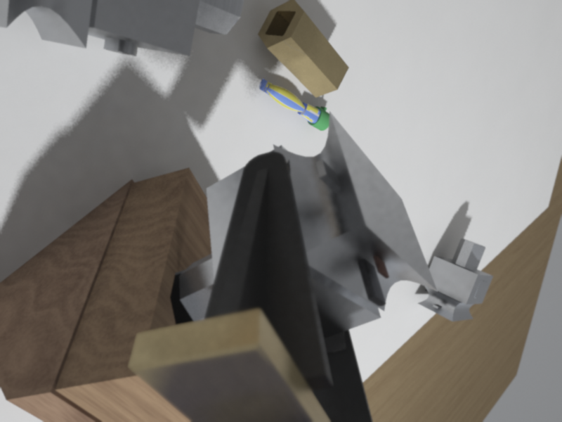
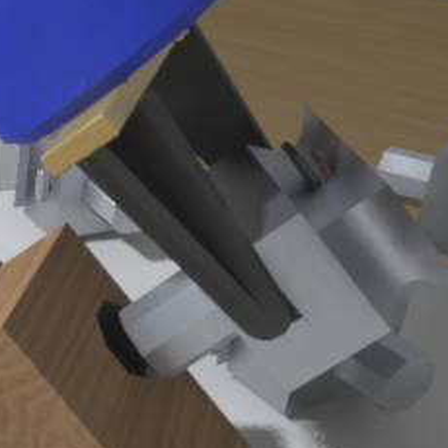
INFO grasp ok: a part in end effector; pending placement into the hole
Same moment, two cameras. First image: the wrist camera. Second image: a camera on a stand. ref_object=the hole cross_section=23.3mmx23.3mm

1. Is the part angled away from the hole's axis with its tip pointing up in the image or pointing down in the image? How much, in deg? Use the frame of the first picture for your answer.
Down, 11°
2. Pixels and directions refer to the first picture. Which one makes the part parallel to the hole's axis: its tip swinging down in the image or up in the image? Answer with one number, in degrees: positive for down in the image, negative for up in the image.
-11
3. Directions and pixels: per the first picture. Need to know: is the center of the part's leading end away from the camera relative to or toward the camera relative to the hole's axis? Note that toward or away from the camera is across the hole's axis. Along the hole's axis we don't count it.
Away
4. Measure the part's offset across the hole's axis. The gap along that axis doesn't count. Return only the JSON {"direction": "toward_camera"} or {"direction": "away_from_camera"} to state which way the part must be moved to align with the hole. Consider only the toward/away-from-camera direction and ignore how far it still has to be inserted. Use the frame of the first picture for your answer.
{"direction": "toward_camera"}
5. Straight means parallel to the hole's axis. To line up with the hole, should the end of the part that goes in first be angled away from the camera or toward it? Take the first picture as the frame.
toward
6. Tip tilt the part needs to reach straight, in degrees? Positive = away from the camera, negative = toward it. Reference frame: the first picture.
-13°
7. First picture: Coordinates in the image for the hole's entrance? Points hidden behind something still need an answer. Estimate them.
(189, 305)
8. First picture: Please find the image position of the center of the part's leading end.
(200, 295)
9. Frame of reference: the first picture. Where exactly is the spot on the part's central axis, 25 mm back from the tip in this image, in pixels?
(256, 270)
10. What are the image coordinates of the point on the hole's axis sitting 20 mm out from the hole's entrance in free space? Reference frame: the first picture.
(241, 294)
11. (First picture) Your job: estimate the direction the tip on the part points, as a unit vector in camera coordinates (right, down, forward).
[-0.83, 0.42, 0.37]
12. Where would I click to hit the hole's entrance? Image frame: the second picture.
(126, 338)
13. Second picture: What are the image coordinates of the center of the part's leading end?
(143, 346)
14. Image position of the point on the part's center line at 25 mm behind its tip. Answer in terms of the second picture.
(218, 296)
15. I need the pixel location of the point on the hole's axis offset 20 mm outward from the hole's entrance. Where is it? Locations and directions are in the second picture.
(183, 306)
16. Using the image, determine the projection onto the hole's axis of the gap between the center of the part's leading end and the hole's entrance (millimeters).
3.4 mm
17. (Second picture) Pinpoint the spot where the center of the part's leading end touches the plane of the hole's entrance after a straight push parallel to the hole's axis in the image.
(134, 351)
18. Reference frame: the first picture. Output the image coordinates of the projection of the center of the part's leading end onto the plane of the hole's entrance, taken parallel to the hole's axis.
(192, 297)
